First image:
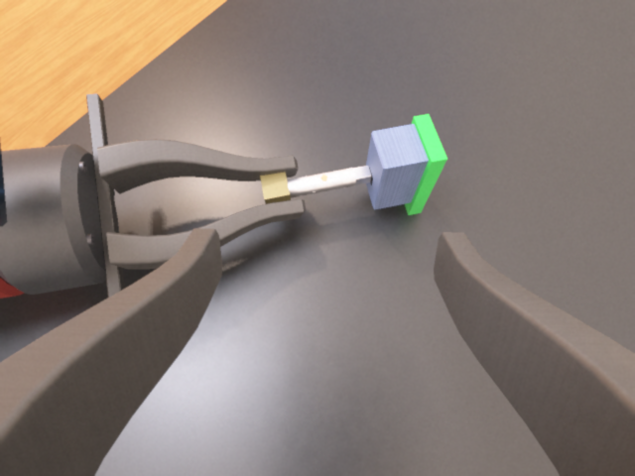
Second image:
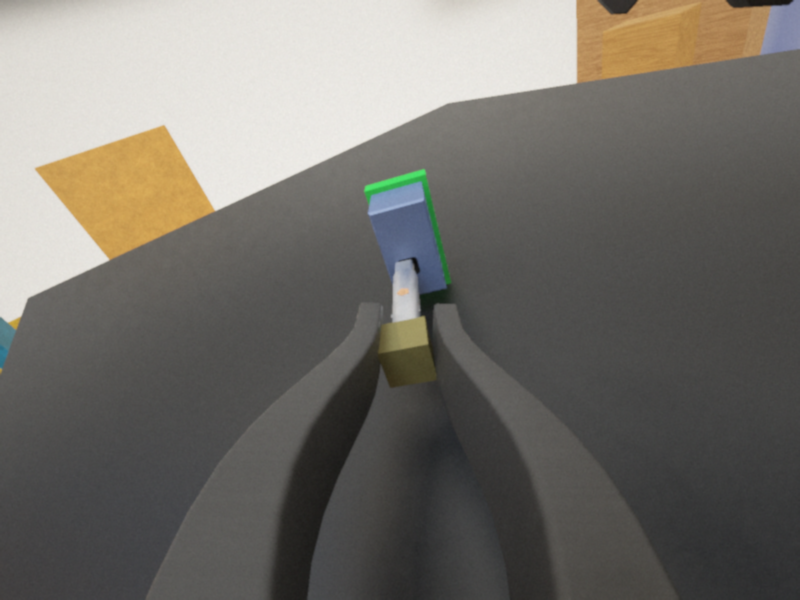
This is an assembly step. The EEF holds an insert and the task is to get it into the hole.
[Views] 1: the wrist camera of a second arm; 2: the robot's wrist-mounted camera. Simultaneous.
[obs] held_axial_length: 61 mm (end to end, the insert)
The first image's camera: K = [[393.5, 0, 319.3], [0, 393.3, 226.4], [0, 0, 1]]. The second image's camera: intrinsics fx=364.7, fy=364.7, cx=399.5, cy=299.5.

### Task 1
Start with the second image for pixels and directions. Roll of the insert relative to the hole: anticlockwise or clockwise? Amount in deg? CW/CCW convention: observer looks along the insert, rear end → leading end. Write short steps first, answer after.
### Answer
Across its leading end, its midline runs from (396, 269) to (413, 266)
Matched to the hole, that would run from (396, 270) to (413, 265)
So it's rolled about 2° clockwise
So: 2 deg clockwise

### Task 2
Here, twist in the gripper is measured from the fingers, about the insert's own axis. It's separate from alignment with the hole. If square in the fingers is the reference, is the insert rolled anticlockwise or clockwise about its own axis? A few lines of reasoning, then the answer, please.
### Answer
Across its leading end, its midline runs from (396, 269) to (413, 266)
Square in the fingers, that would run from (396, 268) to (413, 268)
So it's rolled about 15° anticlockwise
So: Anticlockwise

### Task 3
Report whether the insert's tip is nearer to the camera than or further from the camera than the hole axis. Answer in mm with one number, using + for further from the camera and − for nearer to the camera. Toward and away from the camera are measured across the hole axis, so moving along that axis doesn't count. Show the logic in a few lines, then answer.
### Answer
The second image: leading end at (405, 268), hole at (409, 267)
The first image: leading end at (369, 173), hole at (370, 176)
Let g be the gap along the axis, d the offset away from the second image's camera, and s the offset to the right in the second image
s ≈ -1.7 mm
In the second image it looks 0.3 mm out along the axis: 0.49 g + 0.87 d + 0.01 s = 0.3
In the first image it looks 0.3 mm out along the axis: 0.97 g + 0.22 d - 0.07 s = 0.3
Solving: g = 0.1 mm, d = 0.3 mm
So: 0.3
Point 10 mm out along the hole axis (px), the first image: (353, 179)
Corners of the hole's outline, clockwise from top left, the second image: (396, 261), (416, 256), (421, 272), (402, 277)
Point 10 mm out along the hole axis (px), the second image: (409, 278)
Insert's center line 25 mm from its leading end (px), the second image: (406, 299)
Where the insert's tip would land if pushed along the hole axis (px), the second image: (405, 267)
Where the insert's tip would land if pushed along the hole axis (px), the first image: (369, 173)
